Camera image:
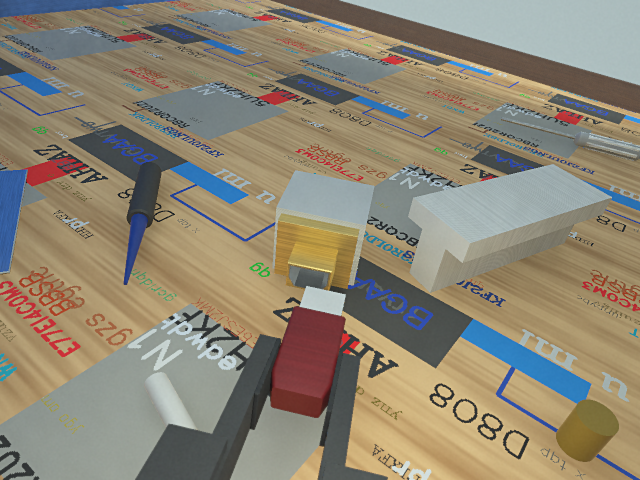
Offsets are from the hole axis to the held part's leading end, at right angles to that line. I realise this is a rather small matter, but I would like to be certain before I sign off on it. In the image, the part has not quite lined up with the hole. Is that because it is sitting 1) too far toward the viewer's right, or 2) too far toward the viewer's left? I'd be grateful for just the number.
1
